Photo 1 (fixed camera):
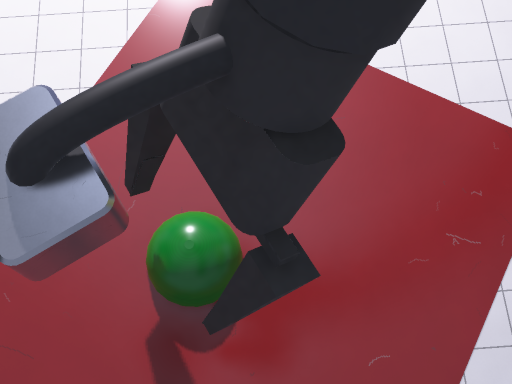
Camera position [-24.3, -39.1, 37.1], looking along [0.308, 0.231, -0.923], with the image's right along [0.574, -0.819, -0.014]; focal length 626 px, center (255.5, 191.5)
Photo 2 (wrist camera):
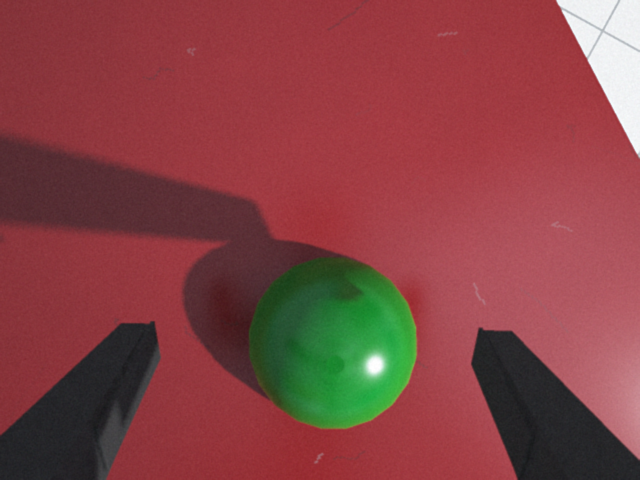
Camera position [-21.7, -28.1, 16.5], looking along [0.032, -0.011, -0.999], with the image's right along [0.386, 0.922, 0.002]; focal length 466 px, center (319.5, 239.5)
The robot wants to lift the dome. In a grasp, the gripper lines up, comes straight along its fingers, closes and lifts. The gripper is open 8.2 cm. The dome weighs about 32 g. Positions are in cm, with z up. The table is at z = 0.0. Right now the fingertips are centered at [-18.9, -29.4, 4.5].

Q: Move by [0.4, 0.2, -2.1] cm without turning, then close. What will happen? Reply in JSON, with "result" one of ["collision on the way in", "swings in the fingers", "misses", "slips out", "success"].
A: {"result": "slips out"}

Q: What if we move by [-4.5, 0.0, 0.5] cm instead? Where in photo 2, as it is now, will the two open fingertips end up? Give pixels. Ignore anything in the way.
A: [77, 175] and [411, 182]

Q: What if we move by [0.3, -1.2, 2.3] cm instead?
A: [73, 399] and [461, 407]

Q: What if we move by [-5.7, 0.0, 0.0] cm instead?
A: [70, 136] and [391, 143]
